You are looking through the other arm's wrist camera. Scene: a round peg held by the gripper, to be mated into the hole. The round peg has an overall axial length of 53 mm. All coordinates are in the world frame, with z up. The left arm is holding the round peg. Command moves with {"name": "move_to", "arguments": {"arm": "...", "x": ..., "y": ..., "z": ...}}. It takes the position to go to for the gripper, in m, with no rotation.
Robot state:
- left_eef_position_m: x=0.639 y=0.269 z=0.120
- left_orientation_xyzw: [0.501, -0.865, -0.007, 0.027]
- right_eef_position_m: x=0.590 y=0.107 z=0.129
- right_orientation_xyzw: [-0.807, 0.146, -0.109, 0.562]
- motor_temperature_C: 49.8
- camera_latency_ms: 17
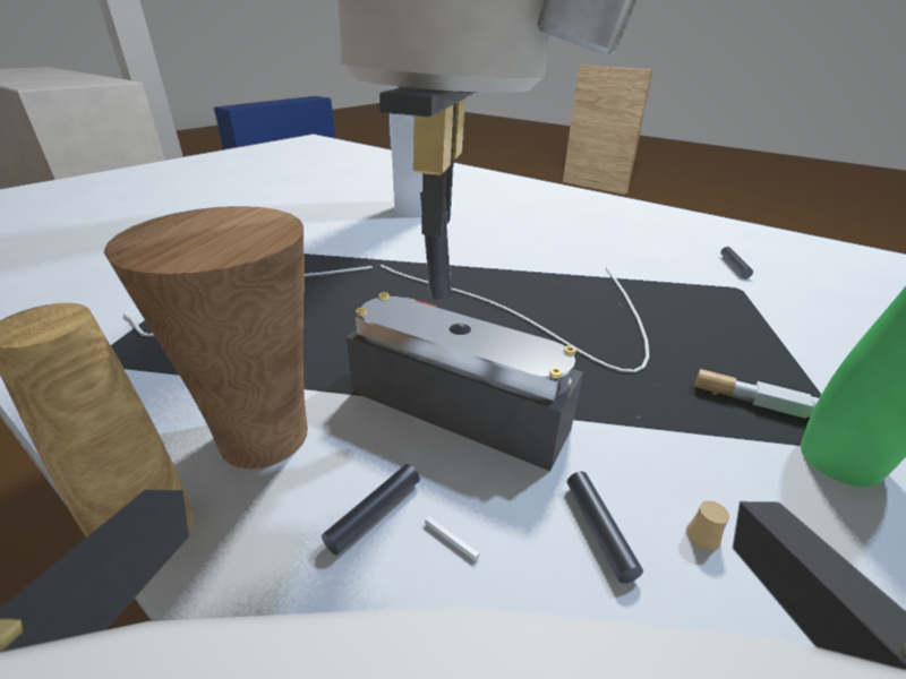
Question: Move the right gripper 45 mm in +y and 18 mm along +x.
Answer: {"name": "move_to", "arguments": {"arm": "right", "x": 0.608, "y": 0.152, "z": 0.129}}
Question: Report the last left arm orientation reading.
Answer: [0.501, -0.865, -0.007, 0.027]
